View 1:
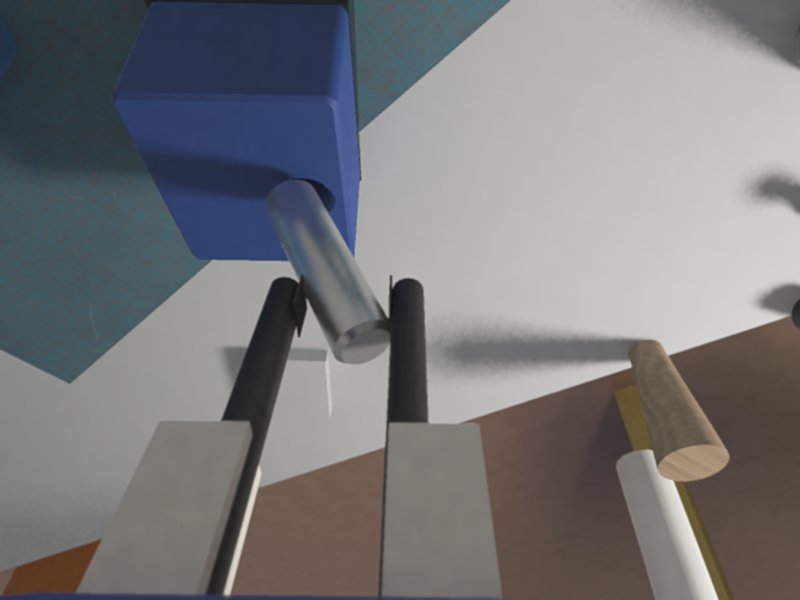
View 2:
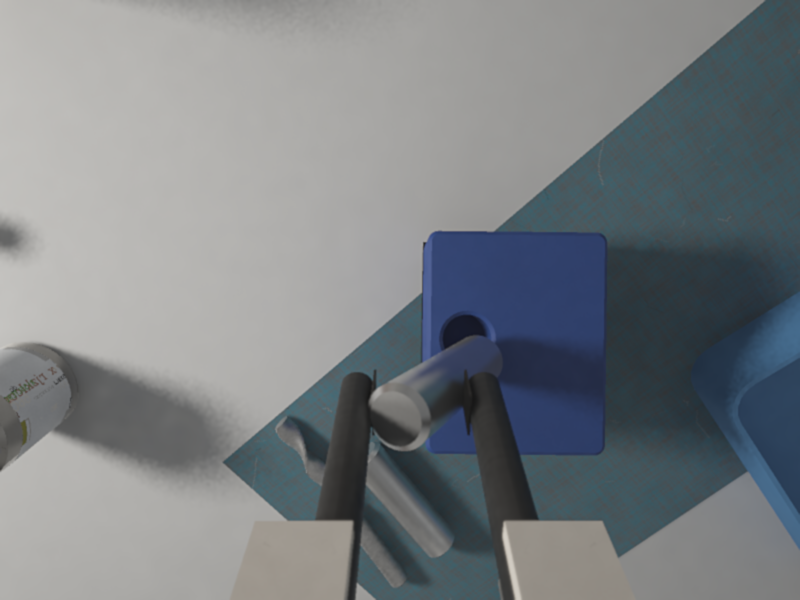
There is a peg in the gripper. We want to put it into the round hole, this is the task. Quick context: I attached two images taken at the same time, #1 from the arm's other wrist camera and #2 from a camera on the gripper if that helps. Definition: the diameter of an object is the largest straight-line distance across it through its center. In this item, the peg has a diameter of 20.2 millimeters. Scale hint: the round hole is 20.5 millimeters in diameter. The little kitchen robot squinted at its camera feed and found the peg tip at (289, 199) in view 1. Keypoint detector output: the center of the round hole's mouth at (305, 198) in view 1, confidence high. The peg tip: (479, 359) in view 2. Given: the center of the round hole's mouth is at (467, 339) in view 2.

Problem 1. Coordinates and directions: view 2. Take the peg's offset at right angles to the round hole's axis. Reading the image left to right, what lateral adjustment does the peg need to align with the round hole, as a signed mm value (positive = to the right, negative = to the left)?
-4.2 mm
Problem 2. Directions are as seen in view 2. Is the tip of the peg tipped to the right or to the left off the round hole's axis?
Right
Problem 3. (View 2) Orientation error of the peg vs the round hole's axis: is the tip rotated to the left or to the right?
Right
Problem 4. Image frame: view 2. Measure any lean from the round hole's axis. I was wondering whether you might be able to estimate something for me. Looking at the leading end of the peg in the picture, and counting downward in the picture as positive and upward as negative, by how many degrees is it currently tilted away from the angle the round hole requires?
-7°
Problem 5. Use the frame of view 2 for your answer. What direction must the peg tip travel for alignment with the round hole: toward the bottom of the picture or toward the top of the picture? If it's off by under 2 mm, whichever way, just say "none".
Up
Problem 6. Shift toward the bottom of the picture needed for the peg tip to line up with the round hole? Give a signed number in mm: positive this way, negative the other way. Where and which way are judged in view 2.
-7.6
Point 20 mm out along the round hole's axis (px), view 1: (300, 238)
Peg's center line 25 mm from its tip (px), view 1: (311, 240)
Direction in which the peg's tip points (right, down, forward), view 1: [-0.43, -0.70, 0.57]
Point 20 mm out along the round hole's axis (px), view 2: (473, 343)
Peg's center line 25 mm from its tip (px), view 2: (458, 374)
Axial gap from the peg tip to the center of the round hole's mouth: 6.9 mm
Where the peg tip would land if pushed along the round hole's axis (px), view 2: (477, 357)
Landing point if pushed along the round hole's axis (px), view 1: (291, 185)
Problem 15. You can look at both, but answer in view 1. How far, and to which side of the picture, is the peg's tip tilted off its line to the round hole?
23° to the left
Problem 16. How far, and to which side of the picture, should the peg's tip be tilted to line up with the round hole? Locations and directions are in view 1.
23° to the right
